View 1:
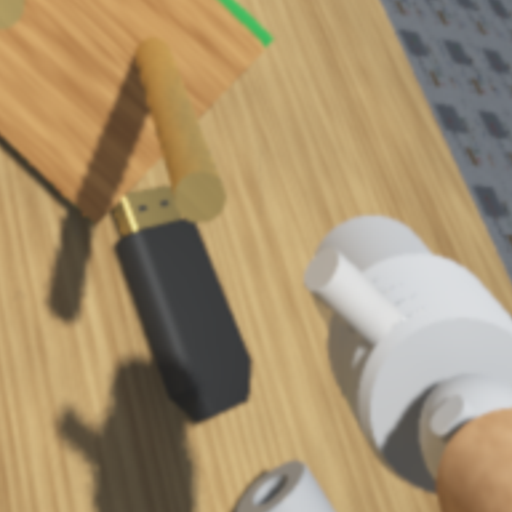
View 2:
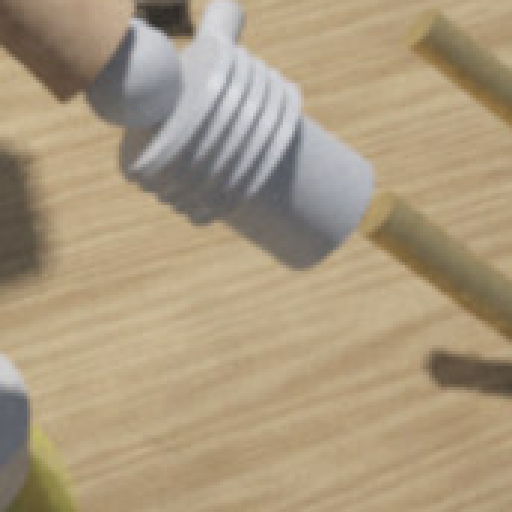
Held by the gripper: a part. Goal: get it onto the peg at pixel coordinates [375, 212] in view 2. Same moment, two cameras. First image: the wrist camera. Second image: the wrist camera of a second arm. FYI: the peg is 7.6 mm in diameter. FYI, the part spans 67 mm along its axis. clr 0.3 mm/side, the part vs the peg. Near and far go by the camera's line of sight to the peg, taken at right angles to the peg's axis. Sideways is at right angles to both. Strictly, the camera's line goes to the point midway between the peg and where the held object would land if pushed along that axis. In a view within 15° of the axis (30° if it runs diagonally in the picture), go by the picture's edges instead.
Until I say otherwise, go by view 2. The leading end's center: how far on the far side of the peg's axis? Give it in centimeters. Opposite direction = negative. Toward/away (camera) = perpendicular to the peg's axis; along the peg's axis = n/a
-2.0
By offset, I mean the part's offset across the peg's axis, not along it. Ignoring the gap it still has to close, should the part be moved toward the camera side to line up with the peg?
No
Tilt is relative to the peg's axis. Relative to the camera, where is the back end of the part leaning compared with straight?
Toward the camera
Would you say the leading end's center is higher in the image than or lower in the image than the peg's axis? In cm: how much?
Lower, 0.4 cm
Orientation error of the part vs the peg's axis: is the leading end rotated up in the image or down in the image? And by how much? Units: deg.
0°
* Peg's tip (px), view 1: (200, 197)
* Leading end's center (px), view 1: (369, 276)
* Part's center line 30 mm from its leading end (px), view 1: (480, 437)
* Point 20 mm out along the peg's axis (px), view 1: (224, 270)
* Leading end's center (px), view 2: (327, 215)
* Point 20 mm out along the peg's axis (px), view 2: (266, 133)
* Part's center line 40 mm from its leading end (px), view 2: (68, 32)
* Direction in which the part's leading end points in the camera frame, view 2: [0.81, 0.53, 0.25]
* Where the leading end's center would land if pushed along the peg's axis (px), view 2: (413, 277)
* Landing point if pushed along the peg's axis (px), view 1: (338, 224)
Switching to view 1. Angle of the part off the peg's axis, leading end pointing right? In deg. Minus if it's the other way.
-2
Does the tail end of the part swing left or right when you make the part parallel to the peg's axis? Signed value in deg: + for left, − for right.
2
